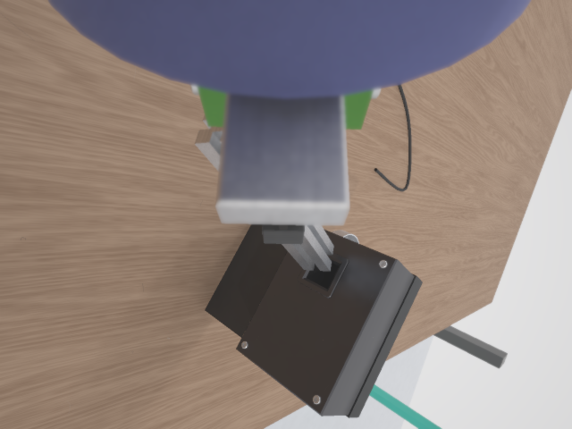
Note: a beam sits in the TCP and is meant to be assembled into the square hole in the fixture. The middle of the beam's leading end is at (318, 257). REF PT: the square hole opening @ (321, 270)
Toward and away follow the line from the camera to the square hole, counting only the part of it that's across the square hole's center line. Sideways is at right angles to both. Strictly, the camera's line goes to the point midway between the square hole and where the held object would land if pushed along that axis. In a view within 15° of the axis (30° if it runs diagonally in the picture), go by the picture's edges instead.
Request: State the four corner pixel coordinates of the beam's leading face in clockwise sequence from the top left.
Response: (308, 245), (333, 245), (330, 271), (304, 269)
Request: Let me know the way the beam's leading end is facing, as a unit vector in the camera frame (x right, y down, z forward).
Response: [0.34, 0.47, 0.82]
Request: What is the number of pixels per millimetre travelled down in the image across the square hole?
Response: 1.7
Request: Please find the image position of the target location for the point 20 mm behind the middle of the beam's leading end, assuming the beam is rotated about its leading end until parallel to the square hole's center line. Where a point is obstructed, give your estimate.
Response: (302, 246)
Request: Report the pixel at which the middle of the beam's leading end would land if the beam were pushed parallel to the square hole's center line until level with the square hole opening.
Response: (327, 263)
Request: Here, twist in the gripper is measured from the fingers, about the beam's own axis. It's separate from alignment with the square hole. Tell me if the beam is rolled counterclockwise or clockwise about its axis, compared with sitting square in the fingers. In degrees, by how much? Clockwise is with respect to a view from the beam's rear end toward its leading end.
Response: Clockwise, 8°
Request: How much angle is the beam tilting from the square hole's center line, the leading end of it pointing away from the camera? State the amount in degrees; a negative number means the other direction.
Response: 6
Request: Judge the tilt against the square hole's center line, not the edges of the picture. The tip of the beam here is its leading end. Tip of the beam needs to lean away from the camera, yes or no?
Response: No
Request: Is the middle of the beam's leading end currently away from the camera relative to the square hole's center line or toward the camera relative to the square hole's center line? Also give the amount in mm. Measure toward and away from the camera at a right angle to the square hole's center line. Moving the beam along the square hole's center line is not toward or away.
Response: Toward, 0.3 mm
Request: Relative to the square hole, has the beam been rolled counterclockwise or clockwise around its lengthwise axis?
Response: Counterclockwise
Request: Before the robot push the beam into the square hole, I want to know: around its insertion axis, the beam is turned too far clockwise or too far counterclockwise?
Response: Too far counterclockwise
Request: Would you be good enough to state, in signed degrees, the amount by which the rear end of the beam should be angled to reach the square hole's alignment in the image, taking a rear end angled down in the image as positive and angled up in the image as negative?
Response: +9°
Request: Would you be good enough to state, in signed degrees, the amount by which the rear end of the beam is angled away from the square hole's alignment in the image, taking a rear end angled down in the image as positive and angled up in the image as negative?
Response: -9°
